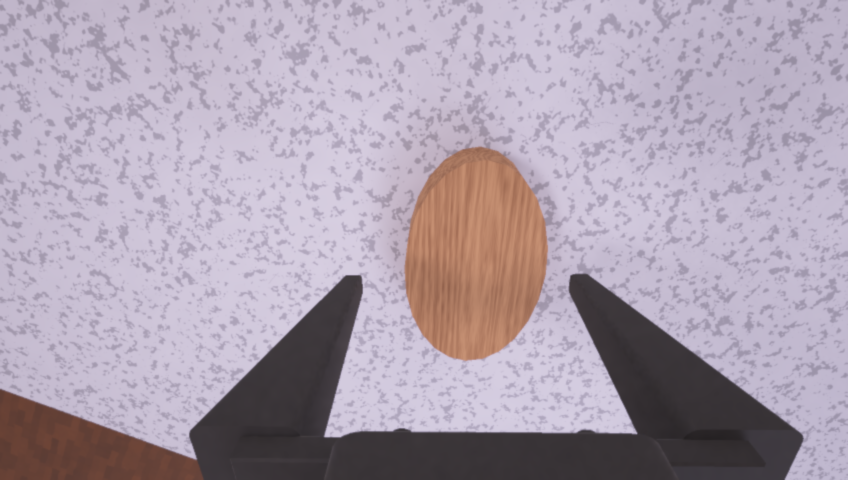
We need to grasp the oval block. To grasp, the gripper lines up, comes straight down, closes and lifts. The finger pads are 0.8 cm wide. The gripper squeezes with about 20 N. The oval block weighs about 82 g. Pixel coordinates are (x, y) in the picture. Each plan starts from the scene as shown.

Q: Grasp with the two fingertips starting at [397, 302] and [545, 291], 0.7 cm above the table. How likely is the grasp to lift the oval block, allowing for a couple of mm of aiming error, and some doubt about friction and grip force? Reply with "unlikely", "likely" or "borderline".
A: borderline

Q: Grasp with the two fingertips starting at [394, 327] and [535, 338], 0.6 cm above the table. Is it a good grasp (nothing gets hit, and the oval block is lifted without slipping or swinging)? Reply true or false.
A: false

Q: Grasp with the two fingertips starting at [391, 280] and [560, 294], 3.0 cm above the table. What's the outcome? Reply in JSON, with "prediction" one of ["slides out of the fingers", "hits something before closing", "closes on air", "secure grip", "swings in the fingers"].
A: {"prediction": "closes on air"}

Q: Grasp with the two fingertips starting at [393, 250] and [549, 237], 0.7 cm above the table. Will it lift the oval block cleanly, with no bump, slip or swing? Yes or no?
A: Yes

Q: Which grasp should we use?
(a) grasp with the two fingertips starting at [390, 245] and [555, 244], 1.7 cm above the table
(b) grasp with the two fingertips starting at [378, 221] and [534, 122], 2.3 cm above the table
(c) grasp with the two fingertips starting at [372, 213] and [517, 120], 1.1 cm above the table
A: (a)

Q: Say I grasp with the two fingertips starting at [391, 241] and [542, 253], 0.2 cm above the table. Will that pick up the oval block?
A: Yes.
